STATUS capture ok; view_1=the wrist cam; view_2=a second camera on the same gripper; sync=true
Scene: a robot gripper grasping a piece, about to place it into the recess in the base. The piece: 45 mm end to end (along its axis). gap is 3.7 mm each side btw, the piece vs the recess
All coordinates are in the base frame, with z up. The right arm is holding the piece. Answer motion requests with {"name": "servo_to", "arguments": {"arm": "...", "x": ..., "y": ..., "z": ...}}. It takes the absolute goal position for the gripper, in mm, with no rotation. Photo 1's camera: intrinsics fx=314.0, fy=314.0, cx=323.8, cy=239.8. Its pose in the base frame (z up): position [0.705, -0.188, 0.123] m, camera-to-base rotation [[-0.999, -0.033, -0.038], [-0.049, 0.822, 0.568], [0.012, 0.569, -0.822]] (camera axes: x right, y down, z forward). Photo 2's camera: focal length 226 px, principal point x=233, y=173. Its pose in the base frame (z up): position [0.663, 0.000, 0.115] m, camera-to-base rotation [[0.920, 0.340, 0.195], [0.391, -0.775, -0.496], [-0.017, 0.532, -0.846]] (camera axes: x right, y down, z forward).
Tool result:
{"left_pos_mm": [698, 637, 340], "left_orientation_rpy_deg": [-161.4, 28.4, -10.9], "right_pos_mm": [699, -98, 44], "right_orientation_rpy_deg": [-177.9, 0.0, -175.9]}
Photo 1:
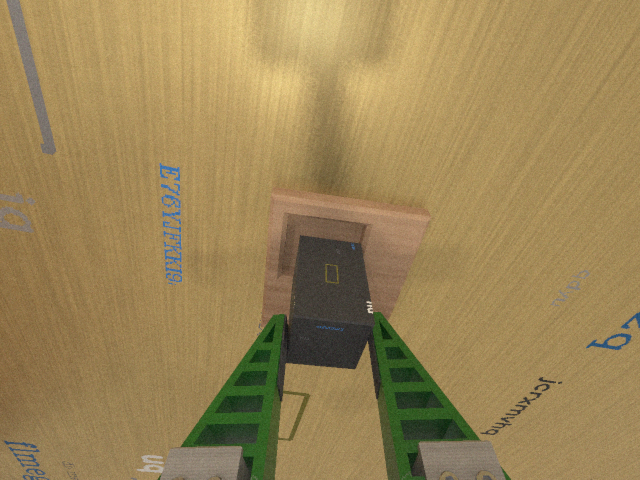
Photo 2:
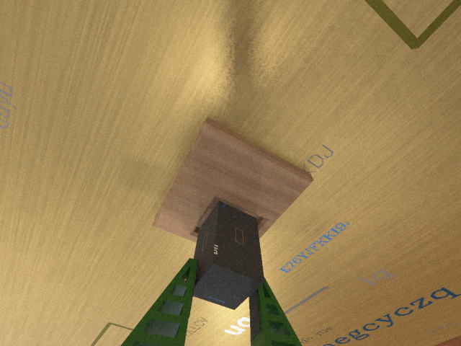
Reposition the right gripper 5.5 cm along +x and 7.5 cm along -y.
{"name": "servo_to", "arguments": {"arm": "right", "x": 754, "y": -173, "z": 44}}
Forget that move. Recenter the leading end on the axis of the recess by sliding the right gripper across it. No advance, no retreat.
{"name": "servo_to", "arguments": {"arm": "right", "x": 701, "y": -102, "z": 44}}
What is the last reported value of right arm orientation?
[-177.9, 0.0, -175.9]
